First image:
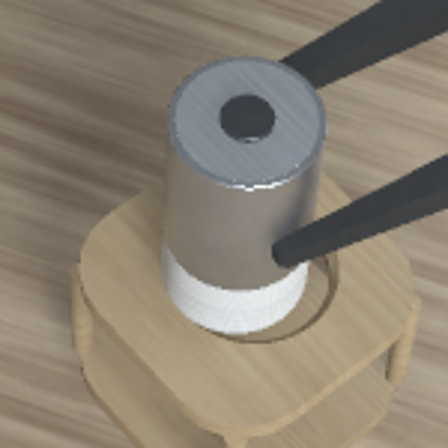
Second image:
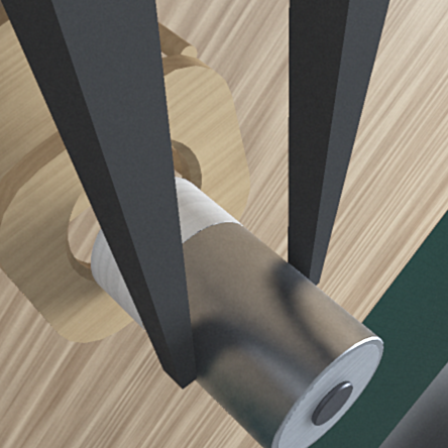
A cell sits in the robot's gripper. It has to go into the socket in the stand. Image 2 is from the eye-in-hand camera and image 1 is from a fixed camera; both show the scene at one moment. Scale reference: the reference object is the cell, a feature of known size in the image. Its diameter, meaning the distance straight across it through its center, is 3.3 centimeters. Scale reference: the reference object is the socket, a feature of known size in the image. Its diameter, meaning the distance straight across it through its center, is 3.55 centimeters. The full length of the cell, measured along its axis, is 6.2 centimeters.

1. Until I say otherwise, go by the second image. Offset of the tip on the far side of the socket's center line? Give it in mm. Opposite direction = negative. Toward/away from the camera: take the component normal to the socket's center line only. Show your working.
The second image: tip at (147, 236), socket at (137, 214)
The first image: tip at (234, 269), socket at (253, 267)
Let g be the gap along the axis, d the offset away from the second image's camera, and s the offset downward in the second image
s ≈ 2.3 mm
In the second image it looks 5.1 mm out along the axis: 0.8 g + 0.6 d - 0.01 s = 5.1
In the first image it looks -0.9 mm out along the axis: 0.51 g - 0.75 d + 0.43 s = -0.9
Solving: g = 3.0 mm, d = 4.6 mm
Answer: 4.6

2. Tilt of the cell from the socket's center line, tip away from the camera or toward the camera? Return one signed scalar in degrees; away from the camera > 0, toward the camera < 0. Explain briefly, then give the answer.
If it were straight, the cell would be seen about 55° from end-on
It's seen about 55° from end-on
Its back end leans 55 - 55 = 0°
Answer: 0
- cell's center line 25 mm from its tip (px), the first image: (239, 211)
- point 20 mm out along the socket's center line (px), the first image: (257, 221)
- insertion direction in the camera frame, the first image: [-0.05, 0.56, 0.83]
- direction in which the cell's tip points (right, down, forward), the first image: [-0.05, 0.56, 0.83]
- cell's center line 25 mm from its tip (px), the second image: (215, 297)
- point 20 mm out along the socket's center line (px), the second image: (192, 263)
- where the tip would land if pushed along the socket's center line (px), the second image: (140, 229)
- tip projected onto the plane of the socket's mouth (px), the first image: (233, 276)
